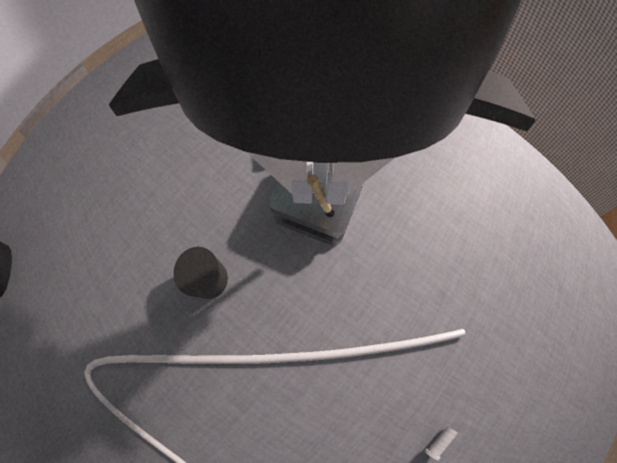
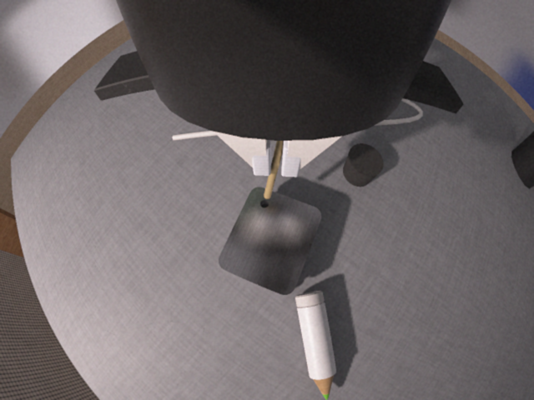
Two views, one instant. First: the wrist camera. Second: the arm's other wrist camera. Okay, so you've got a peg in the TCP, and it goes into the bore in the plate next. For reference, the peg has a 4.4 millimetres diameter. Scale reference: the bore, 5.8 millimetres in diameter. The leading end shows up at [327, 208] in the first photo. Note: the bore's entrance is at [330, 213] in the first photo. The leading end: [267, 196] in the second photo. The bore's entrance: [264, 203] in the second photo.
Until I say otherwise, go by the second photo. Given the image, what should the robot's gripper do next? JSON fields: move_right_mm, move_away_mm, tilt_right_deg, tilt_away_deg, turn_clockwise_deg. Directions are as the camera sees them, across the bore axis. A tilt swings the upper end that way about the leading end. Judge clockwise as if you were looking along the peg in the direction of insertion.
{"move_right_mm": -2.2, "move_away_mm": -1.4, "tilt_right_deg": -11, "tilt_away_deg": -13, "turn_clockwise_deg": 0}
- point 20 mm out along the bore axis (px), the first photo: [332, 196]
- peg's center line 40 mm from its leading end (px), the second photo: [279, 149]
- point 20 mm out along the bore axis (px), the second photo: [263, 191]
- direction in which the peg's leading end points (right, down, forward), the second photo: [-0.16, 0.59, 0.79]
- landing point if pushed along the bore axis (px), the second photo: [267, 201]
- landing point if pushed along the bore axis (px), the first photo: [326, 215]
